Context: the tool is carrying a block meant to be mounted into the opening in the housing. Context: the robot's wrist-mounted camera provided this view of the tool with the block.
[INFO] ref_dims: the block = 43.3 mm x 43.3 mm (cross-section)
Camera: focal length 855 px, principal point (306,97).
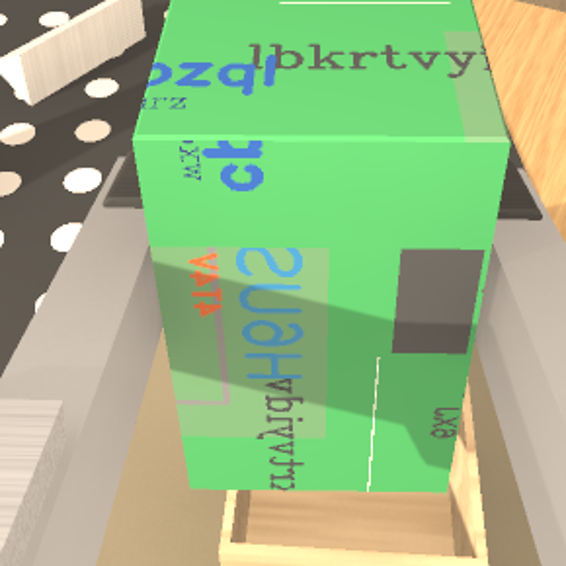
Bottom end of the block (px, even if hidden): (318,381)
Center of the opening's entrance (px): (354,437)
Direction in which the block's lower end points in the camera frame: [0.00, 0.80, 0.60]
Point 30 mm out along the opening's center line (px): (360,341)
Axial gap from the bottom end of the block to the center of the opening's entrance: 15.8 mm

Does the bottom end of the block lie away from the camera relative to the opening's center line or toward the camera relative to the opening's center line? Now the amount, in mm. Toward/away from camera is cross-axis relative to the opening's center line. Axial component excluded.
Away, 1.4 mm

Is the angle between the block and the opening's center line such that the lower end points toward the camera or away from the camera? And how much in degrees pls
Away, 1°

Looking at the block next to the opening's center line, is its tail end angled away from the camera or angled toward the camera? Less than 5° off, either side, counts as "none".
none

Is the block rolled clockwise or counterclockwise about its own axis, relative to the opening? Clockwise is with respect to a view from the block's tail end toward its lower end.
Counterclockwise

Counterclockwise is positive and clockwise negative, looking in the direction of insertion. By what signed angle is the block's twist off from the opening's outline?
+2°
